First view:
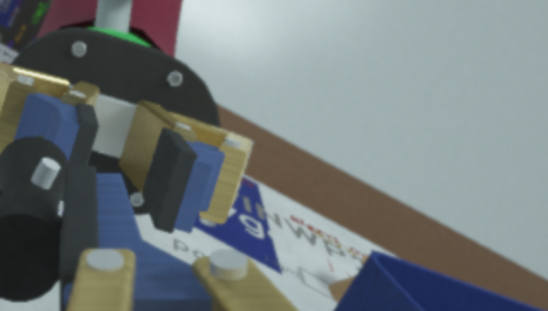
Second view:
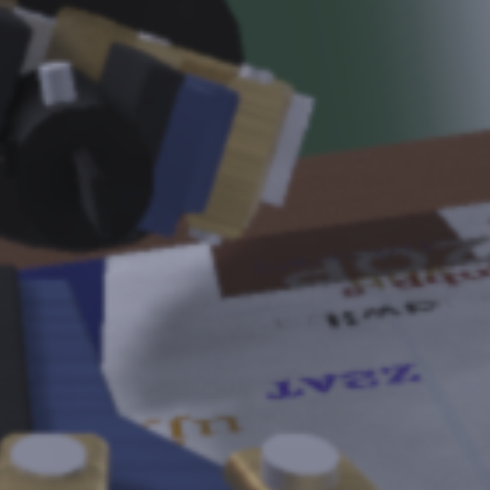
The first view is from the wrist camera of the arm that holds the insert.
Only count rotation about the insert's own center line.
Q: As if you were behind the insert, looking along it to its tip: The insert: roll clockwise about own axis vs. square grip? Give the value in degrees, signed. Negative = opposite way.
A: 27.0
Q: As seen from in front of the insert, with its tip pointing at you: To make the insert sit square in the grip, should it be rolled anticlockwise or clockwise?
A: clockwise
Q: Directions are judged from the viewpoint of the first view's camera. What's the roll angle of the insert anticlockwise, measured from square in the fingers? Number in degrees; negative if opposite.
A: -27.0
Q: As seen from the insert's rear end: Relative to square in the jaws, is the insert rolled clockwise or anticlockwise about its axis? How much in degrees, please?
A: 27.0 degrees clockwise
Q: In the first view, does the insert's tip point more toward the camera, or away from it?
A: away
